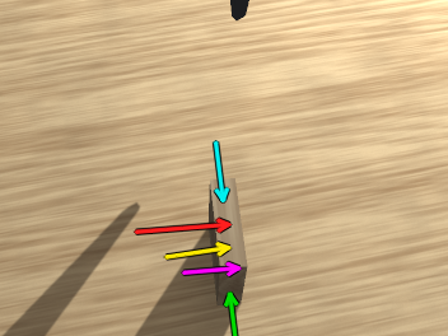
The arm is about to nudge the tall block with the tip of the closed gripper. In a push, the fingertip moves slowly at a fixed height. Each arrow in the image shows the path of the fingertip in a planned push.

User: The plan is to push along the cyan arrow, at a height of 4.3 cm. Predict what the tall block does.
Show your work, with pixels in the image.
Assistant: The push goes from (215, 142) to (223, 200).
In the image, it goes mostly down.
The center of mass is at (225, 244). Projected to the push's height, it's at (226, 235).
The push's line passes through the center of mass.
Pushing down, through the center of mass, slides it with almost no turn.
Answer: It slides along with almost no turn.
